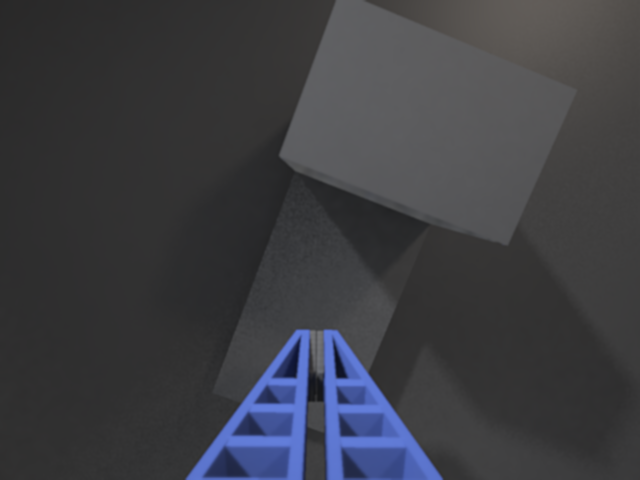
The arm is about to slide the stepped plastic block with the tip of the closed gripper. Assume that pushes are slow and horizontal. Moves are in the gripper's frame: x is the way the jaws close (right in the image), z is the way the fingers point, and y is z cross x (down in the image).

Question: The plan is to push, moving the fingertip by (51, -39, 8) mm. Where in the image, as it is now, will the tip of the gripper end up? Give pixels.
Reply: (512, 198)

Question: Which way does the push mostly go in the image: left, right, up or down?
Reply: right

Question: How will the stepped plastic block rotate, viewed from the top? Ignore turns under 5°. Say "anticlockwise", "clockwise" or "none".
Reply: anticlockwise

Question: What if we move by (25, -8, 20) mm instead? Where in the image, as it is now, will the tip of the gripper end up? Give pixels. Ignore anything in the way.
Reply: (395, 286)

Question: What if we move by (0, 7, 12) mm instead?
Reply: (316, 343)

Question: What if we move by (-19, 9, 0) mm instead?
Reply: (249, 371)

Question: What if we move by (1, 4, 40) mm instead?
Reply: (320, 292)

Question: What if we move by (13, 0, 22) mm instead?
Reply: (355, 306)
